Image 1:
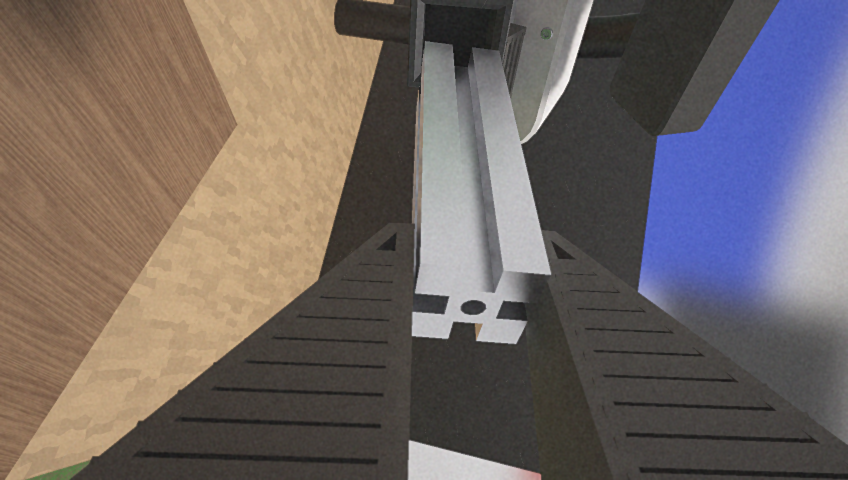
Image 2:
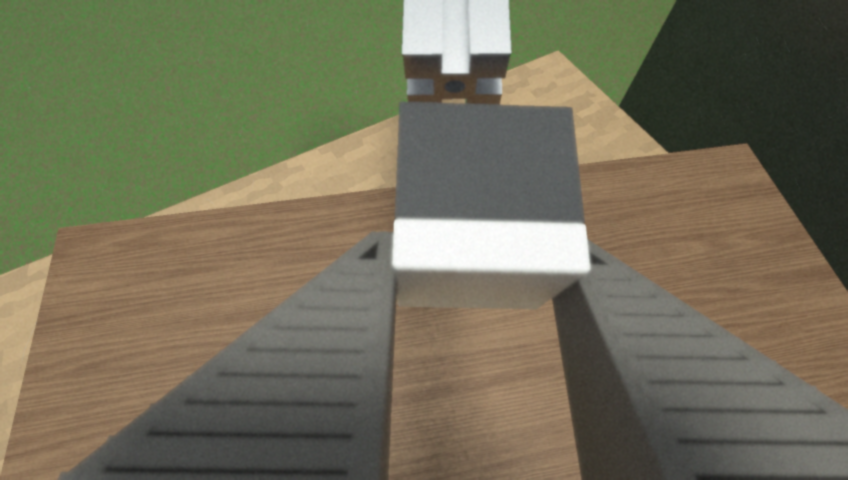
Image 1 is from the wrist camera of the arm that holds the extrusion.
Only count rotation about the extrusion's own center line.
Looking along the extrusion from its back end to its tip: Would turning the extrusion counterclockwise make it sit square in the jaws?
Yes
